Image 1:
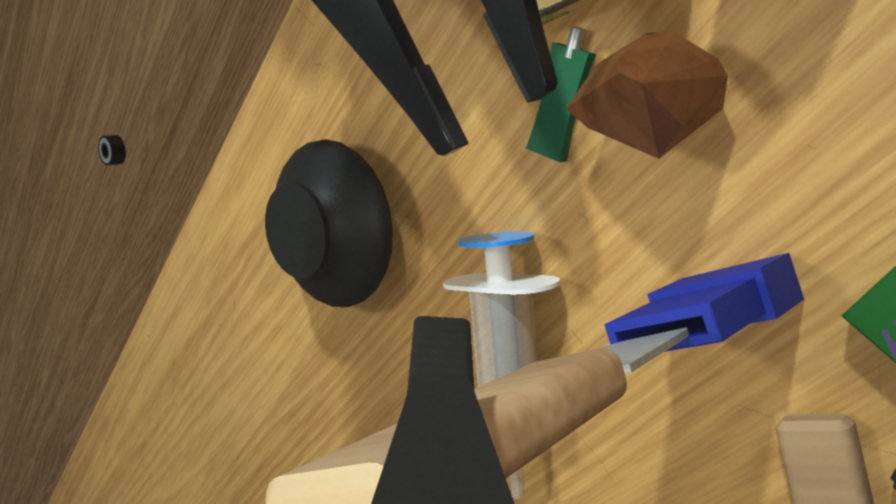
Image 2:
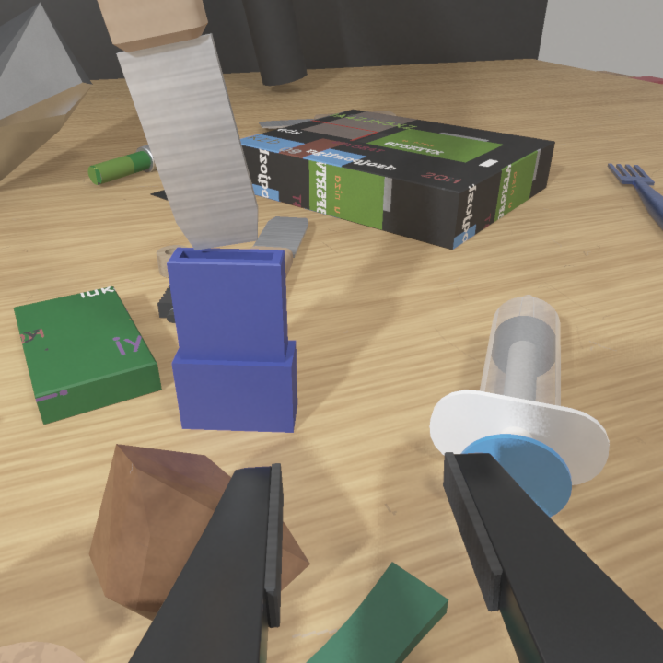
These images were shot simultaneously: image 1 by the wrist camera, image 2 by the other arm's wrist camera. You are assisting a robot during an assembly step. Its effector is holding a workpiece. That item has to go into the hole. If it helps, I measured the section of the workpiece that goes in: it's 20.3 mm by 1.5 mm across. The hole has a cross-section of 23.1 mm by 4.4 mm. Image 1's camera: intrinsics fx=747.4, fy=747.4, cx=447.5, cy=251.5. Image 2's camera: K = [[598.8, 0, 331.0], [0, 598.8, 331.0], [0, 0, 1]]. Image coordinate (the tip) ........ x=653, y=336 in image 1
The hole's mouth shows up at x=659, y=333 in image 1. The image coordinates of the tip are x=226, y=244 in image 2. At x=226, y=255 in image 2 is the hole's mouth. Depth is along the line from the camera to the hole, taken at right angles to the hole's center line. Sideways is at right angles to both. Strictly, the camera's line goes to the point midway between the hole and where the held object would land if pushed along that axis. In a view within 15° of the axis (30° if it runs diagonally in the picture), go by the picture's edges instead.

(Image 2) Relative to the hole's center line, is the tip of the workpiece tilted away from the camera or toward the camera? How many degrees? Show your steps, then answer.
If it were straight, the workpiece would be seen about 67° from end-on
It's seen about 67° from end-on
Its back end leans 67 - 67 = 0°
Answer: 0°
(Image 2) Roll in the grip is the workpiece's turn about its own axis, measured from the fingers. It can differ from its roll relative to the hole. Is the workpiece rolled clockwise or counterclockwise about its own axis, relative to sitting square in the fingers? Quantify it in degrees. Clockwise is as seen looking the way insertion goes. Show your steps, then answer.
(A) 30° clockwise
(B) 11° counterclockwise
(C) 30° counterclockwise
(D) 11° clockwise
Across its tip, its midline runs from x=195, y=249 to x=257, y=240
Square in the fingers, that would run from x=202, y=241 to x=250, y=248
So it's rolled about 30° counterclockwise
Answer: C
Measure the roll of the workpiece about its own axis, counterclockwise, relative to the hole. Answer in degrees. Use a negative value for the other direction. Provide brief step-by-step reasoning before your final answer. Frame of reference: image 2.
Across its tip, its midline runs from x=195, y=249 to x=257, y=240
Matched to the hole, that would run from x=195, y=249 to x=257, y=240
So it's rolled about 0°
Answer: 0
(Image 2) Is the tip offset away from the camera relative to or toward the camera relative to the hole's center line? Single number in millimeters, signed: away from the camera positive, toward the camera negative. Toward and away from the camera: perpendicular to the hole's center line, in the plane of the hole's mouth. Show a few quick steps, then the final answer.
Image 2: tip at x=226, y=244, hole at x=226, y=255
Image 1: tip at x=653, y=336, hole at x=659, y=333
Let g be the gap along the axis, d the offset away from image 2's camera, and s the offset to the right in image 2
s ≈ 0.1 mm
In image 2 it looks 2.6 mm out along the axis: 0.92 g + 0.4 d = 2.6
In image 1 it looks 0.0 mm across the axis (down is positive): 1.0 d - 0.05 s = 0.0
Solving: g = 2.8 mm, d = 0.0 mm
Answer: 0.0
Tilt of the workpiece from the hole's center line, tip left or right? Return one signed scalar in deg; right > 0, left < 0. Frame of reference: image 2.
11
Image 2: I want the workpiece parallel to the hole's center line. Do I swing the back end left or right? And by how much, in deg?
Right, 11°
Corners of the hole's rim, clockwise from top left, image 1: x=614, y=332, x=702, y=315, x=708, y=333, x=619, y=349
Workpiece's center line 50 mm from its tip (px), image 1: x=568, y=383
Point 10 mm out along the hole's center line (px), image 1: x=639, y=344
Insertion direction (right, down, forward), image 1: [0.66, -0.17, 0.74]
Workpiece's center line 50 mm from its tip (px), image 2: x=157, y=23
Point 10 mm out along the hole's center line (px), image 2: x=223, y=217
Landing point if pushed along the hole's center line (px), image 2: x=227, y=255
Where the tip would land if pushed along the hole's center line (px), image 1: x=659, y=333
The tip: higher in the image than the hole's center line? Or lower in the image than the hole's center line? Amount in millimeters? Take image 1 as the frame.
0.0 mm
